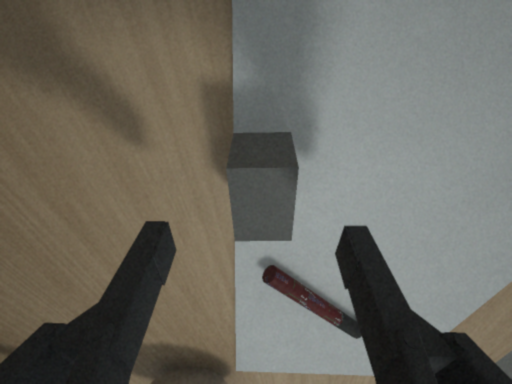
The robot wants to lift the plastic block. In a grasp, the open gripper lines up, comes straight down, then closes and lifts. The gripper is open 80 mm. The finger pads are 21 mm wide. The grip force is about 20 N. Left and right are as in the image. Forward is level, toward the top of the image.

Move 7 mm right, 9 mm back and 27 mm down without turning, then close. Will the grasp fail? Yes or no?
No

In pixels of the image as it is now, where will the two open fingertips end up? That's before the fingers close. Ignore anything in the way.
[201, 211] and [336, 214]

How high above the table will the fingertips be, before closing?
18 mm

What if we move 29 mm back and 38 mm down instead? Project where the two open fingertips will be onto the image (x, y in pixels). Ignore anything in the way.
[197, 222] and [316, 224]
